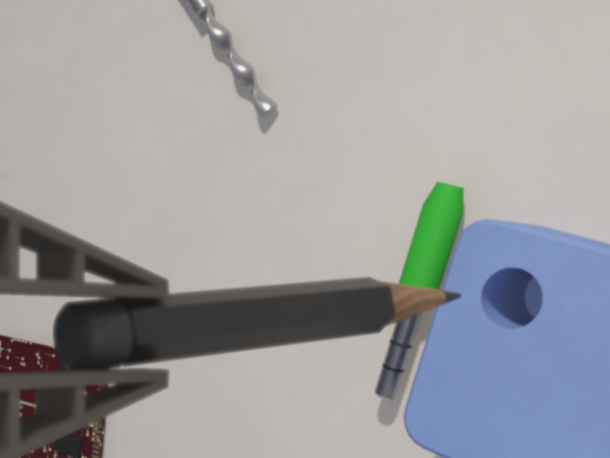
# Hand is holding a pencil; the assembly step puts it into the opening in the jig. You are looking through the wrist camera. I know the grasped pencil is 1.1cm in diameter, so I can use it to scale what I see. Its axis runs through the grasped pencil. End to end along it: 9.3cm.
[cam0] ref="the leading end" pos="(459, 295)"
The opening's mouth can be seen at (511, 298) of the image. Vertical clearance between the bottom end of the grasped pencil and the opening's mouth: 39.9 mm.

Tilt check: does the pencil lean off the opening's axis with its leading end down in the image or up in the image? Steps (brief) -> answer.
Leading end at (459, 295)
50 mm back along its center line: (277, 315)
If it were straight, that would be at (335, 298)
The difference has a component of 15.6 px down in the image
At about 5.82 px/mm, that's 15.6 / 5.82 = 2.7 mm
Its tail end leans asin(2.7 / 50) = 3° that way, so its leading end points up in the image
Answer: Up
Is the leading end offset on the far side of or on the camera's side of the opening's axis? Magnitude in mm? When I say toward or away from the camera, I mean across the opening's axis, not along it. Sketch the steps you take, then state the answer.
Leading end at (459, 295), opening at (511, 298)
Gap along the axis ≈ 39.9 mm
Pushed straight in, it lands at (528, 294)
Its miss has a component of 17.1 px towards the camera
Scale that way ≈ 4.24 px/mm
Offset = 17.1 / 4.24 = 4.0 mm
Answer: Camera's side, 4.0 mm
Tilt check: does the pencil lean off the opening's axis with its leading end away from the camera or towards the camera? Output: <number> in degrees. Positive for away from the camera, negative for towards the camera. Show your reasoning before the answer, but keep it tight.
If it were straight, the pencil would be seen about 23° from end-on
It's seen about 38° from end-on
Its tail end leans 38 - 23 = 15° away from the camera, so its leading end points towards the camera
Answer: -15
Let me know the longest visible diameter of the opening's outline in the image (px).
62 px
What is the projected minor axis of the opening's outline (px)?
61 px
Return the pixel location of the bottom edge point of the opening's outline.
(511, 328)
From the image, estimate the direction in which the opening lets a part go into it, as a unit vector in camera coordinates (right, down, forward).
[0.66, -0.04, 0.75]
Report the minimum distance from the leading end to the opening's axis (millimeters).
4.1 mm
